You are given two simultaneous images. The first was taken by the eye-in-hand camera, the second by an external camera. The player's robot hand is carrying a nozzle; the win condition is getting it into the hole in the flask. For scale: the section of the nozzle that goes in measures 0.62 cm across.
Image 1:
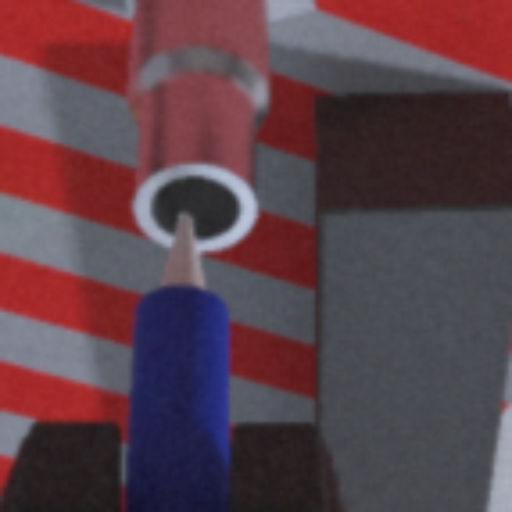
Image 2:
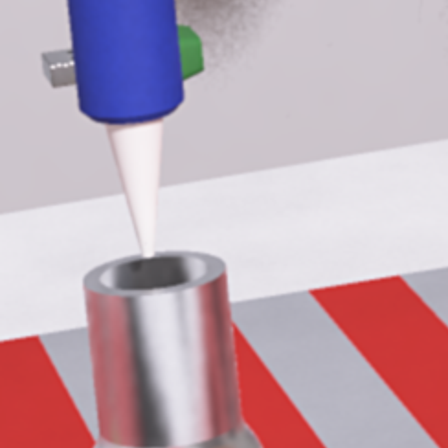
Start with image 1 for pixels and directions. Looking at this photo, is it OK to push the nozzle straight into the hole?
Yes. It's lined up and straight, so slide it straight in.
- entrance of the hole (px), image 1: [195, 209]
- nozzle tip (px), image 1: [184, 216]
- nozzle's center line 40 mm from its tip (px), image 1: [176, 491]
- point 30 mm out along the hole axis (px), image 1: [189, 404]
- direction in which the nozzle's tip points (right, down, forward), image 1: [-0.03, -0.74, 0.67]
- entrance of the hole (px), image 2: [154, 273]
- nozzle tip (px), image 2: [148, 255]
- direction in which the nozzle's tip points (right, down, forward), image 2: [0.08, 0.97, 0.22]
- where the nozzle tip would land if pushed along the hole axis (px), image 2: [149, 270]
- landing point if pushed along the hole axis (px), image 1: [185, 207]
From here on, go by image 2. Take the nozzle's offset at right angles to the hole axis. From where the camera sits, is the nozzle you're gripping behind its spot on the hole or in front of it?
Behind
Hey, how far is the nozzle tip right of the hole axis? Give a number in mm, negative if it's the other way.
-0.4
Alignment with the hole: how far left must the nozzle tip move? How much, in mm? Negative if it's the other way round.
-0.4
